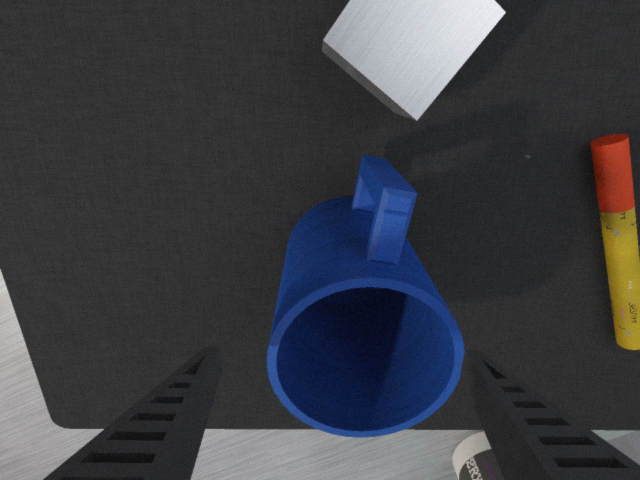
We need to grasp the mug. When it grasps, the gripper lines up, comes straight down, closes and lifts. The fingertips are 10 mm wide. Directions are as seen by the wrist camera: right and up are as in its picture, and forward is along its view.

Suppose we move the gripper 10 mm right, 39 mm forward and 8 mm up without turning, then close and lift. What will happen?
It's held firmly, and lifts cleanly.
